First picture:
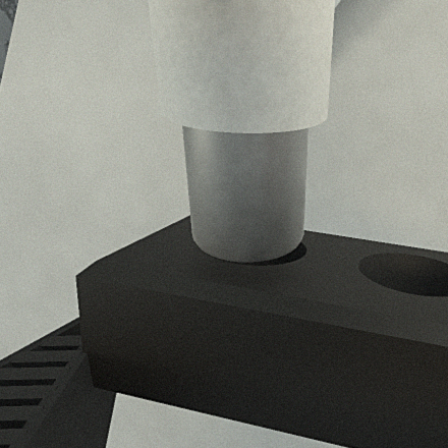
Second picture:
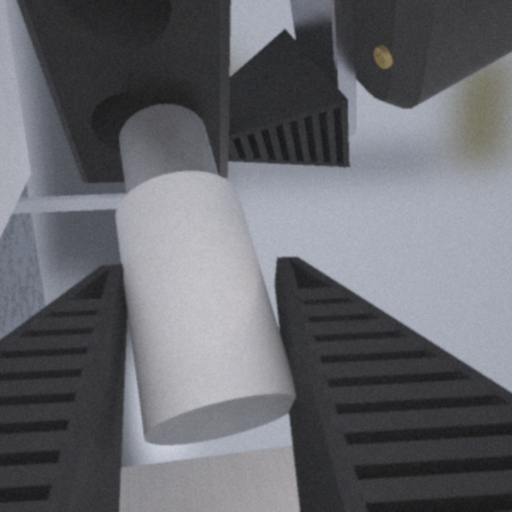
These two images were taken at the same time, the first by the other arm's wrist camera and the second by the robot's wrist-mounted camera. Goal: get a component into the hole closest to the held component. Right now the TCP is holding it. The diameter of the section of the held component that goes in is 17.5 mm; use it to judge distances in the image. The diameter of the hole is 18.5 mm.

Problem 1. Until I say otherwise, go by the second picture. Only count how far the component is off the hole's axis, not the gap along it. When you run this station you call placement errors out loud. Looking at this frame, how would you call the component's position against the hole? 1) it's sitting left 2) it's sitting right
2
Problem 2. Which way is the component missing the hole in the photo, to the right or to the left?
It's missing it to the right.
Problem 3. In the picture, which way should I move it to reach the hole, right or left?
left
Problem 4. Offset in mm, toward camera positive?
1.7 mm
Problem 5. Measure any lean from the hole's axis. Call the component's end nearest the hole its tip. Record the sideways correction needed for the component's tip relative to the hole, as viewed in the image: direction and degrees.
Right, 10°
